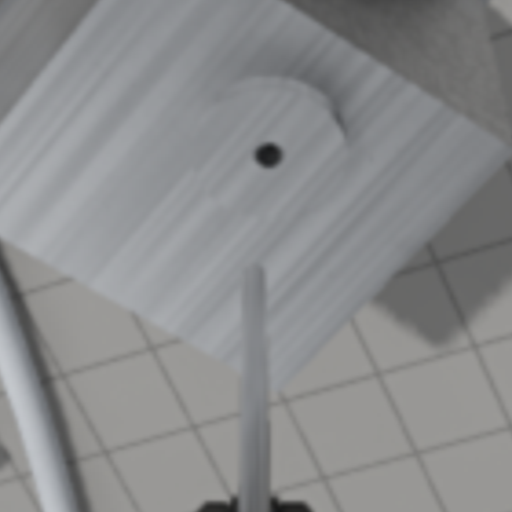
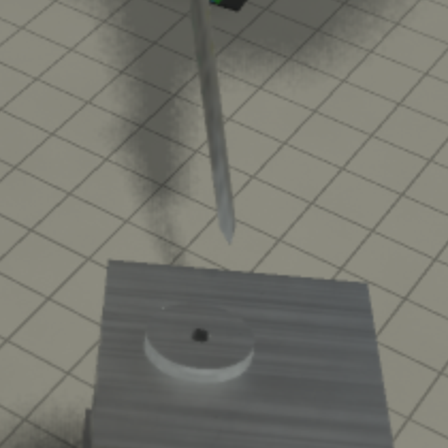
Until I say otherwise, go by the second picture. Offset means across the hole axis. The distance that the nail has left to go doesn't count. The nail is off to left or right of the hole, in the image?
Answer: Right
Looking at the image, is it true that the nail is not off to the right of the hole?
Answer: No
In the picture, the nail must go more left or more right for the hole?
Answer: More left
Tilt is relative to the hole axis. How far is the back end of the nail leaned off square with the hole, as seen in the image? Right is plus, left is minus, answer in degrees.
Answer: -13.1°
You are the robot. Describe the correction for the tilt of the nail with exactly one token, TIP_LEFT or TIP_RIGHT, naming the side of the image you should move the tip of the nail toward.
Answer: TIP_LEFT
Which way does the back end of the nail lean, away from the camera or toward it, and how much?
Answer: Toward the camera, 12.3 degrees.
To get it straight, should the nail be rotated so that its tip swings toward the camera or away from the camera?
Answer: Toward the camera
